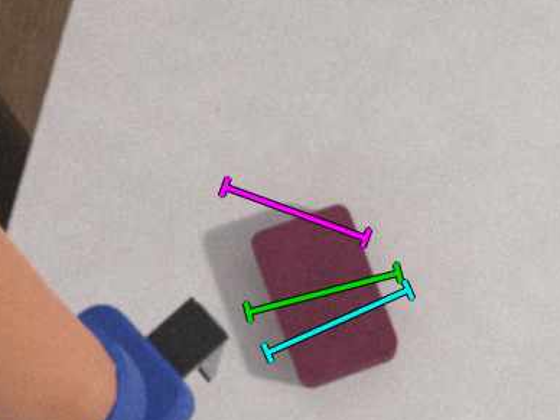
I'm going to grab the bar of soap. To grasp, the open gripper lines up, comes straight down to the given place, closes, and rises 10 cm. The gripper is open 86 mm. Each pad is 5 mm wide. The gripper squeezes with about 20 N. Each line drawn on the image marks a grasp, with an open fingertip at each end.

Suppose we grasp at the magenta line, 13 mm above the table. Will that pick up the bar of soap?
No
